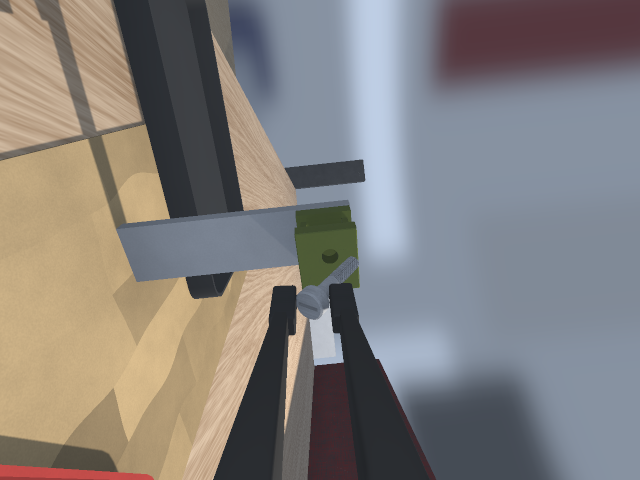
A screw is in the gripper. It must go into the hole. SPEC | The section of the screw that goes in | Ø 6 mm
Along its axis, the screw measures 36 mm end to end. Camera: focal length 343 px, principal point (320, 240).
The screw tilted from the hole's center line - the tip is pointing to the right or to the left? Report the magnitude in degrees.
33° right
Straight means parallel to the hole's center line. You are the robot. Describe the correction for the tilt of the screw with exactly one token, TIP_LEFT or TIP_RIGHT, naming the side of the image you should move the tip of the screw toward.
TIP_LEFT
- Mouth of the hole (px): (330, 256)
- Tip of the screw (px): (353, 262)
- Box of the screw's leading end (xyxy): [347, 256, 359, 268]
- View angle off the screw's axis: 38°
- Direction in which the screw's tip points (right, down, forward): [0.51, -0.38, 0.77]
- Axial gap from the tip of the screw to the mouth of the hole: 8.6 mm
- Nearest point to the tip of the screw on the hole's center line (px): (331, 266)
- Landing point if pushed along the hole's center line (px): (350, 253)
